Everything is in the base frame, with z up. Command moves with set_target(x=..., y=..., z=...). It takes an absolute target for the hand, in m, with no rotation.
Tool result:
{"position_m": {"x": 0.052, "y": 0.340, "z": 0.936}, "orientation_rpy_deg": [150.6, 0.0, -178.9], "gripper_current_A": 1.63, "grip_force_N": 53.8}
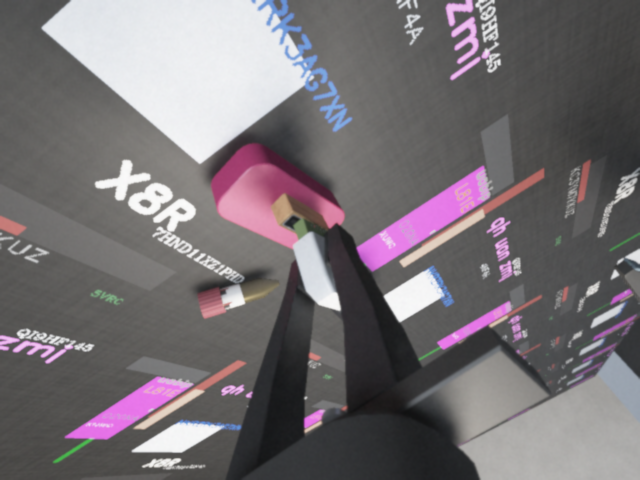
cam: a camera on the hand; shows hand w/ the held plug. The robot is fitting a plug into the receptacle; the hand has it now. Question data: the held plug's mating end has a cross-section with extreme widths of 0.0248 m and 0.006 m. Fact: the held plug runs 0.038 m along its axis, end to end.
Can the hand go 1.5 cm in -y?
set_target(x=0.052, y=0.325, z=0.936)
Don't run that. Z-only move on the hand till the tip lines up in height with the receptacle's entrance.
set_target(x=0.052, y=0.340, z=0.932)
